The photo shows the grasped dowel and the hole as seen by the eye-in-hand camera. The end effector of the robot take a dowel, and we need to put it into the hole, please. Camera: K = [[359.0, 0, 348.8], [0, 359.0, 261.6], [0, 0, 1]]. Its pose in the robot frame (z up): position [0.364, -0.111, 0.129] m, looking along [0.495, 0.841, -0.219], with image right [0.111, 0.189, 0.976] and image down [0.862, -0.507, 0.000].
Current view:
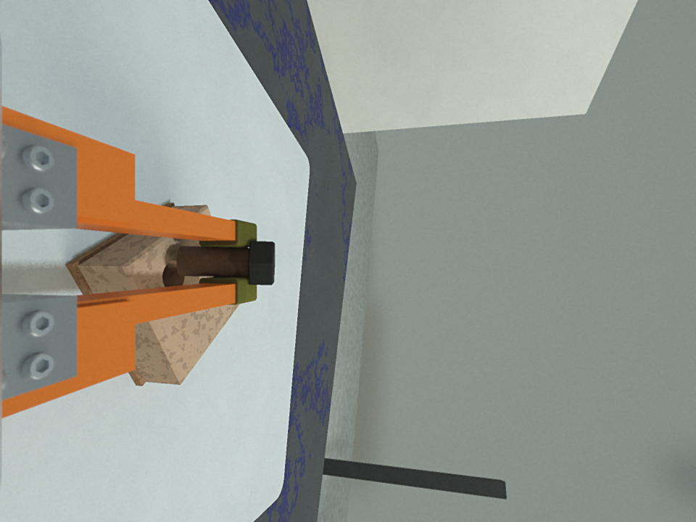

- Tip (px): (181, 260)
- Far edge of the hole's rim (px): (184, 276)
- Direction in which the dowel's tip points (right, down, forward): [-0.99, -0.03, -0.16]
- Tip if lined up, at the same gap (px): (180, 276)
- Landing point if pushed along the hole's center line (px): (174, 260)
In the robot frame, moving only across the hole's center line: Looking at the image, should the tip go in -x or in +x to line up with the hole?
+x
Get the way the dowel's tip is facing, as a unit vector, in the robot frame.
[-0.21, -0.31, -0.93]
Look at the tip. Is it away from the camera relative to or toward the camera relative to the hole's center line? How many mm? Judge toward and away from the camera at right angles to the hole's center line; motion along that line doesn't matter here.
0.1 mm away
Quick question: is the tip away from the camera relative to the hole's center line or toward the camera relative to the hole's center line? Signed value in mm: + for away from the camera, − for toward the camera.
0.1
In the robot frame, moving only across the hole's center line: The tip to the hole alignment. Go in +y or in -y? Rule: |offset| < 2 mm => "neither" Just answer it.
-y
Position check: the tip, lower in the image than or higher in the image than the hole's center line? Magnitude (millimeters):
6.6 mm higher
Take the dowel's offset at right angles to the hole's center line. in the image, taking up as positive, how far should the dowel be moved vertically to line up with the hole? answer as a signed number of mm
-6.6 mm
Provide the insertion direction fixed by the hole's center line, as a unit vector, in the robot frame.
[0.00, 0.00, -1.00]
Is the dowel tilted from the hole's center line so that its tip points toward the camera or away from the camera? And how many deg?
22 deg toward
